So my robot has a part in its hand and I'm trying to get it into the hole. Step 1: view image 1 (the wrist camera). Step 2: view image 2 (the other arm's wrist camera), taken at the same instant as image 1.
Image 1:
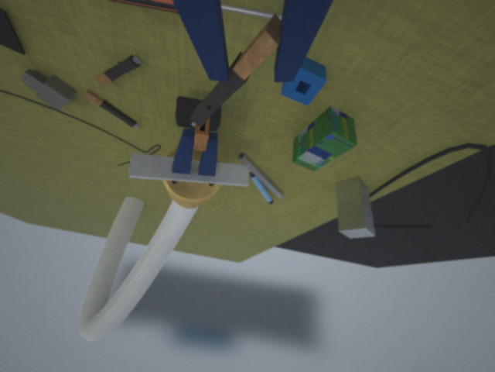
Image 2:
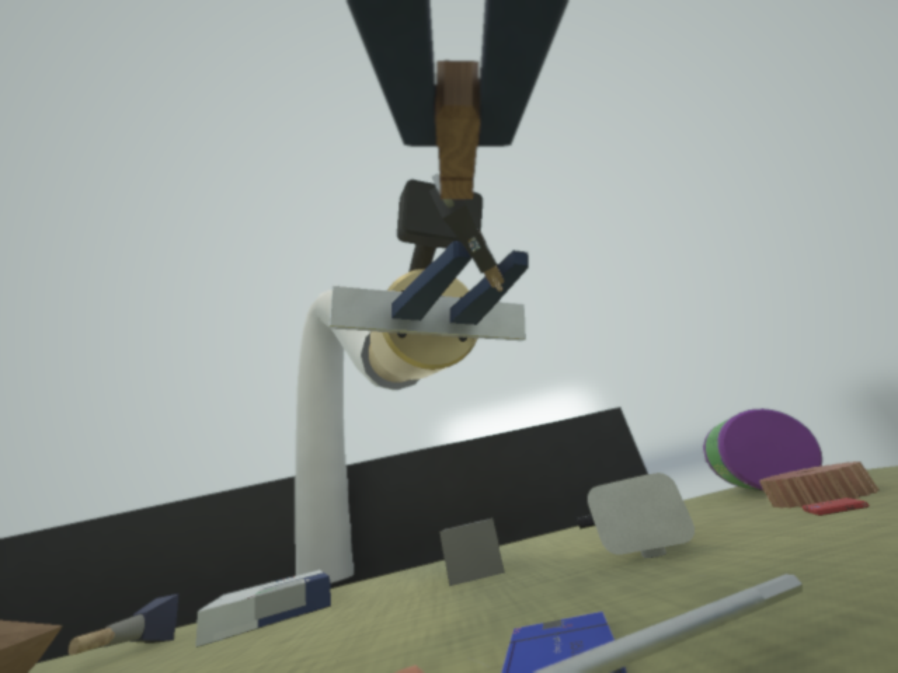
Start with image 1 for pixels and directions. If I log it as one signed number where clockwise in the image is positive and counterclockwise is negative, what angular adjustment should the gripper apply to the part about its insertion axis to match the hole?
-24°

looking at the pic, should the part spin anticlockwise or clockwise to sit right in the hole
anticlockwise

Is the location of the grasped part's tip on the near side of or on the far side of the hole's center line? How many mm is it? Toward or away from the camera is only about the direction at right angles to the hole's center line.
0.5 mm to the near side

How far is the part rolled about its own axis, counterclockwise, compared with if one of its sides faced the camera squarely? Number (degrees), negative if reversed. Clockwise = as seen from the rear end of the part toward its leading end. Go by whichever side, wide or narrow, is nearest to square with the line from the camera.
7

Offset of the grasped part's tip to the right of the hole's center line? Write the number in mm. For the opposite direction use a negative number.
-4.0

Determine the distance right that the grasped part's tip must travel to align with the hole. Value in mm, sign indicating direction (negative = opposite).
4.0

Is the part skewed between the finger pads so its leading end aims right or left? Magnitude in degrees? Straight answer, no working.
35° left

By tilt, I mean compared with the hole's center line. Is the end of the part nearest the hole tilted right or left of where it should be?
left

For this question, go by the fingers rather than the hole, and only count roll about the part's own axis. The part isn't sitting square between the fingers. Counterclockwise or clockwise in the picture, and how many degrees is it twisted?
Clockwise, 24°

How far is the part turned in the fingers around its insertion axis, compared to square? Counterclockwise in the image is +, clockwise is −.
-24°
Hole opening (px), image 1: [202, 124]
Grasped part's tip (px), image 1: [194, 121]
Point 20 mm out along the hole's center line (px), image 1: [206, 103]
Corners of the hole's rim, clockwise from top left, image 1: [200, 118], [205, 119], [204, 131], [199, 130]
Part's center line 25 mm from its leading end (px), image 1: [217, 96]
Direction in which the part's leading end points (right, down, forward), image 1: [-0.58, 0.16, 0.80]
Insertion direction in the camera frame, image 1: [-0.30, 0.20, 0.93]
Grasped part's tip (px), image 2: [438, 183]
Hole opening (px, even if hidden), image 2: [456, 177]
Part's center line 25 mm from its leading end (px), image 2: [468, 233]
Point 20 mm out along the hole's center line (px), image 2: [456, 223]
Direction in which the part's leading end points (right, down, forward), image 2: [-0.30, -0.20, -0.93]
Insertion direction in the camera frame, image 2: [0.01, -0.22, -0.98]
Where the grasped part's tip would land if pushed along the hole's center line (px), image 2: [438, 176]
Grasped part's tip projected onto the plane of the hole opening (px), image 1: [194, 124]

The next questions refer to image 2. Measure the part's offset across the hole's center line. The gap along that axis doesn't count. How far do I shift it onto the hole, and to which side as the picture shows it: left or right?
4.0 mm to the right
